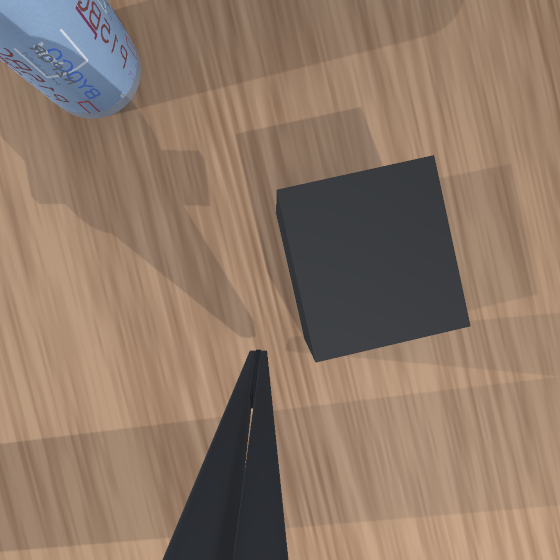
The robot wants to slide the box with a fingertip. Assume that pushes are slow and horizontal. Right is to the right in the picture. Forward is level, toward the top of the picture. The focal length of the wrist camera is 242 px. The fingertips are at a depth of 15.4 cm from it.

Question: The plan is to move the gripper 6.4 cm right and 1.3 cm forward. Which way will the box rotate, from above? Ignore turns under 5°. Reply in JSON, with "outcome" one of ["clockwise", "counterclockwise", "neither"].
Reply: {"outcome": "counterclockwise"}

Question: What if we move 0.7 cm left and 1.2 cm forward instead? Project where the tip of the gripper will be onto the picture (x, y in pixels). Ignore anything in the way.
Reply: (247, 337)
